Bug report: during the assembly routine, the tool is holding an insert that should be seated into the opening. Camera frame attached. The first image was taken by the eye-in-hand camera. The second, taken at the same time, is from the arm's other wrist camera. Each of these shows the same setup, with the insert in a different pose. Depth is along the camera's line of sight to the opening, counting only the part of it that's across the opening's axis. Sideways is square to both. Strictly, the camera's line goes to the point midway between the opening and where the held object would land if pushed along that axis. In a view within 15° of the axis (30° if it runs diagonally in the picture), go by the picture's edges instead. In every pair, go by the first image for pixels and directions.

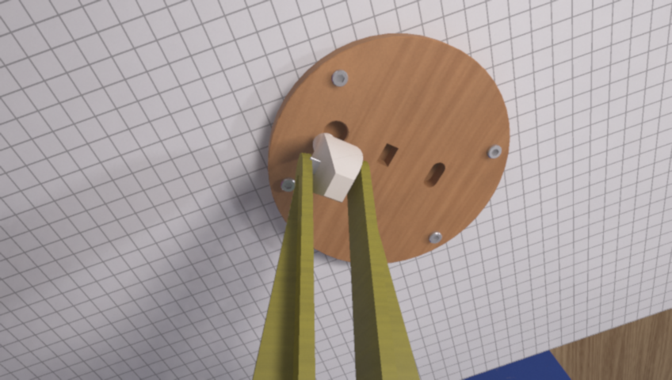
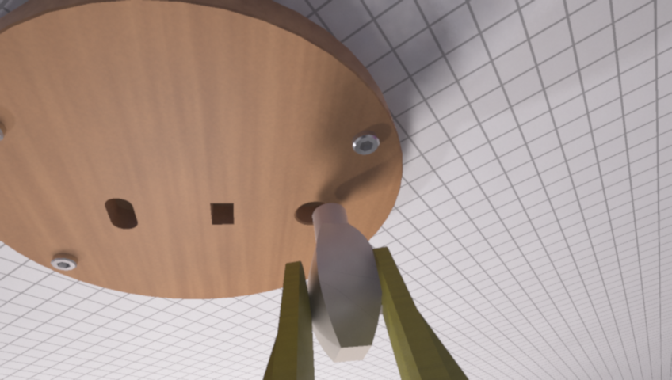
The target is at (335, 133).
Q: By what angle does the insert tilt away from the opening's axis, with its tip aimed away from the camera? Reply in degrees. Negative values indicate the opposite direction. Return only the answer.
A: 0

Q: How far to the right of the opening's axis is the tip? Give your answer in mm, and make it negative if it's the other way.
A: -5.6

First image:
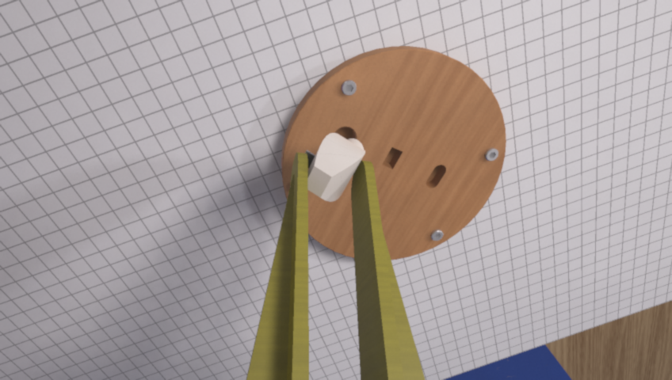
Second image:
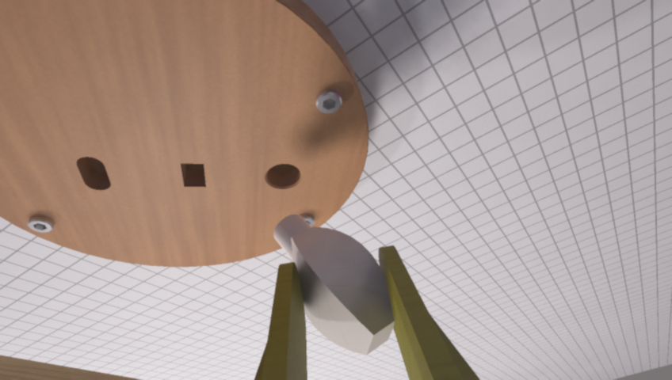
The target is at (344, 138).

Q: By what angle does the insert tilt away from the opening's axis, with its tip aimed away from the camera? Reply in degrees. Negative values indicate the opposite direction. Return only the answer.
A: 18

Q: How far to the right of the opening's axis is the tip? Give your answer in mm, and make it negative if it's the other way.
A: 1.0

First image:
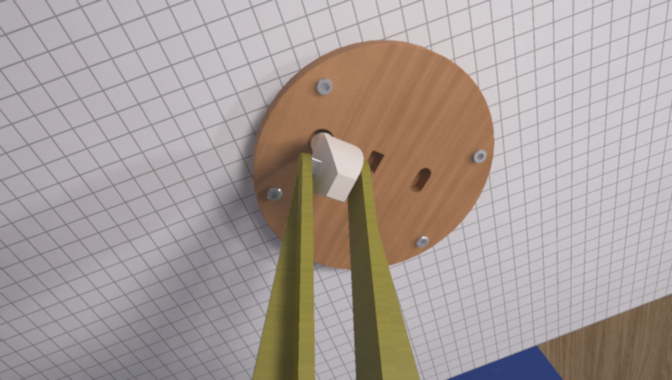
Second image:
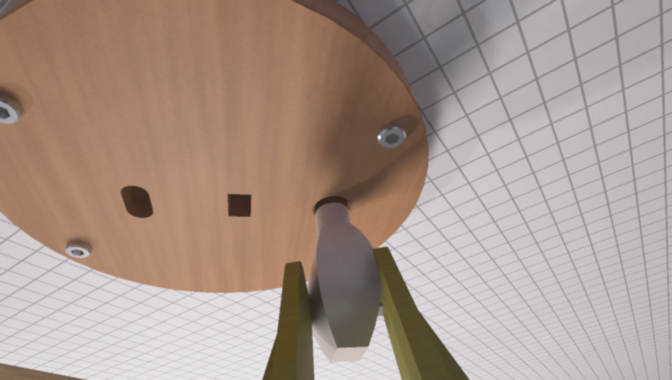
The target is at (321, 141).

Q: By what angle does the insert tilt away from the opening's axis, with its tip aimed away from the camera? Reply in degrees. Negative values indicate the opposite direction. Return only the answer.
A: 0

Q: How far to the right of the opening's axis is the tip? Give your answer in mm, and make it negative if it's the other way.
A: 0.1

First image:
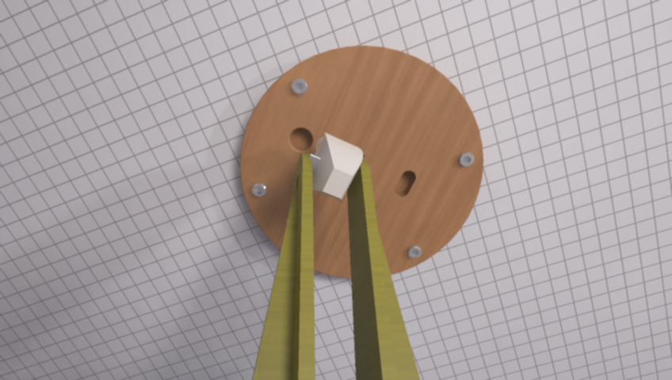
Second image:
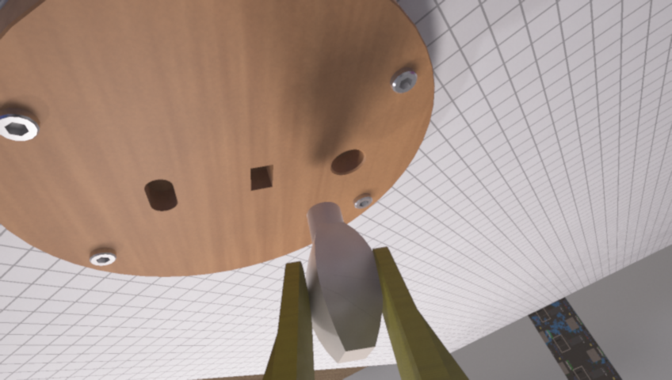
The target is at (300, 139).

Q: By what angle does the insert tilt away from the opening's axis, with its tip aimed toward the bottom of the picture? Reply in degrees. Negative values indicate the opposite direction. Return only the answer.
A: -4

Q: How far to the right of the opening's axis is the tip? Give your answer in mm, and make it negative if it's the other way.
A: 11.4
